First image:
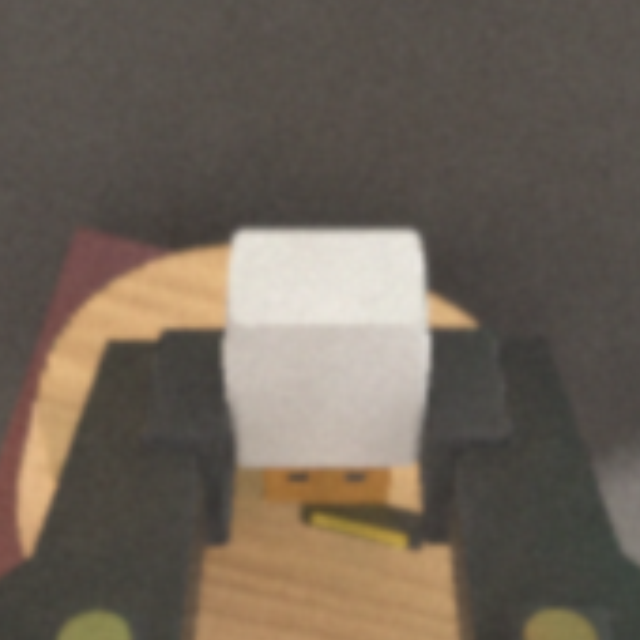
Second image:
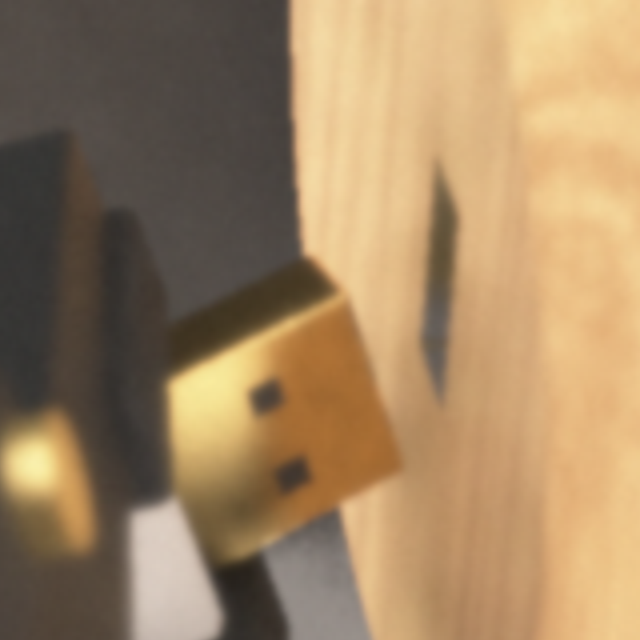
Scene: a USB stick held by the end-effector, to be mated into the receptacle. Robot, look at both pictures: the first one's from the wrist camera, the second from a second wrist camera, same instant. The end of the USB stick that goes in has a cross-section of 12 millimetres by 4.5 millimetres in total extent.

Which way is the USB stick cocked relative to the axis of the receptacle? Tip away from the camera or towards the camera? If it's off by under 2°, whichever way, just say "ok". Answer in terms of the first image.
Away
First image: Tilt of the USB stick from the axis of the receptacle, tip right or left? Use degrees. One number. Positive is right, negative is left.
10
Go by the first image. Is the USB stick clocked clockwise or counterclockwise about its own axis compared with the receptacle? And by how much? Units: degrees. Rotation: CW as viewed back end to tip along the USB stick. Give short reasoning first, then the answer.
Across its tip, its midline runs from (265, 482) to (389, 481)
Matched to the receptacle, that would run from (265, 476) to (388, 487)
So it's rolled about 6° counterclockwise
Answer: Counterclockwise, 6°
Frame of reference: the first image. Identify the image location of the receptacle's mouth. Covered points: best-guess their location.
(362, 517)
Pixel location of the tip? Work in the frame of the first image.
(327, 481)
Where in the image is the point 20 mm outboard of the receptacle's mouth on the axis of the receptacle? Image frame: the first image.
(429, 381)
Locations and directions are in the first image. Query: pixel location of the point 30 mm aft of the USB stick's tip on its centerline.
(326, 311)
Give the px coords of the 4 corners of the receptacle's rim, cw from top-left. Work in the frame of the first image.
(302, 482), (423, 512), (423, 553), (298, 523)
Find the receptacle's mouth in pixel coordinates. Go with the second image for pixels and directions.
(439, 283)
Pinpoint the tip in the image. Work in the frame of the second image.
(360, 361)
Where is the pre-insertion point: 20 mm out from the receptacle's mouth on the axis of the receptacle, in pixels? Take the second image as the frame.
(41, 316)
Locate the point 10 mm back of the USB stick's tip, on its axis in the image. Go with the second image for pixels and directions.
(186, 451)
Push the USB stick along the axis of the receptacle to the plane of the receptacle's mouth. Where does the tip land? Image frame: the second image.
(432, 355)
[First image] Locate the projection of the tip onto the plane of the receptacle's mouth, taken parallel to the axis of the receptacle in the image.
(316, 506)
